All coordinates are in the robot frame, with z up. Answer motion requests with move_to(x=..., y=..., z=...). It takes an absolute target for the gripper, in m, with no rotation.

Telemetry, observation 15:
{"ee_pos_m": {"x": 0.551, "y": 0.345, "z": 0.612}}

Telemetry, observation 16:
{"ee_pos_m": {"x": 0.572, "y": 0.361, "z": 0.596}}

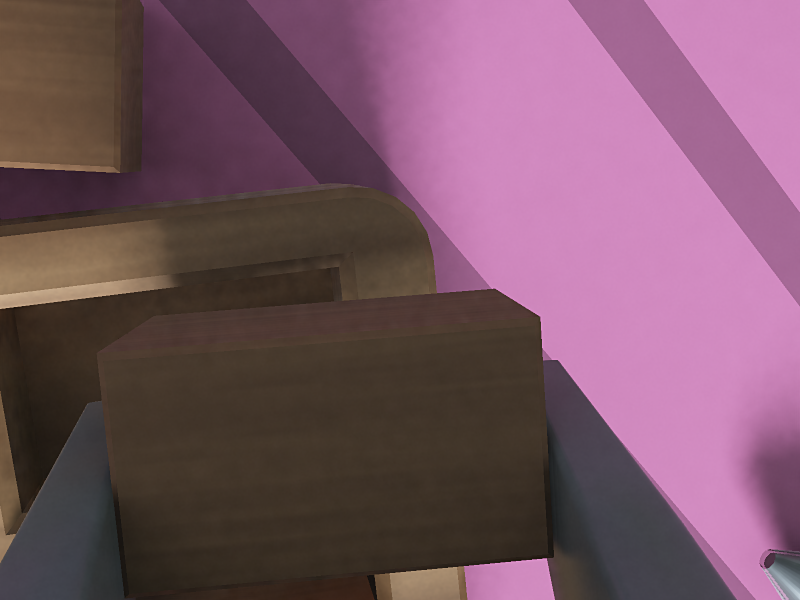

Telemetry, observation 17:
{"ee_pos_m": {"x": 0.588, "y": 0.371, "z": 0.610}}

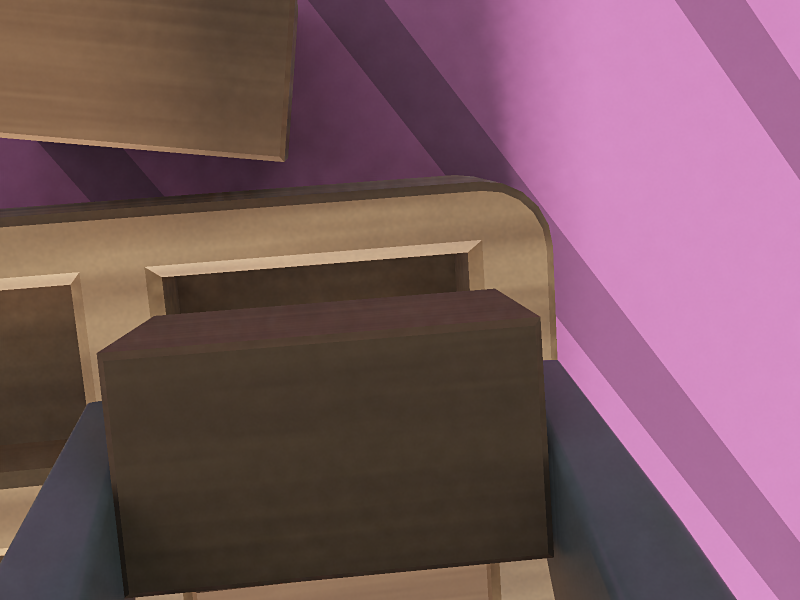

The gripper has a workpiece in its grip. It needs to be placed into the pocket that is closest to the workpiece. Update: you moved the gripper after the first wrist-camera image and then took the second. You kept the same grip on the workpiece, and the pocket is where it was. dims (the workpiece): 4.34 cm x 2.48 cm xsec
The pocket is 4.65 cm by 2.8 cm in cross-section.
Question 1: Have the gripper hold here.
move_to(x=0.588, y=0.371, z=0.610)
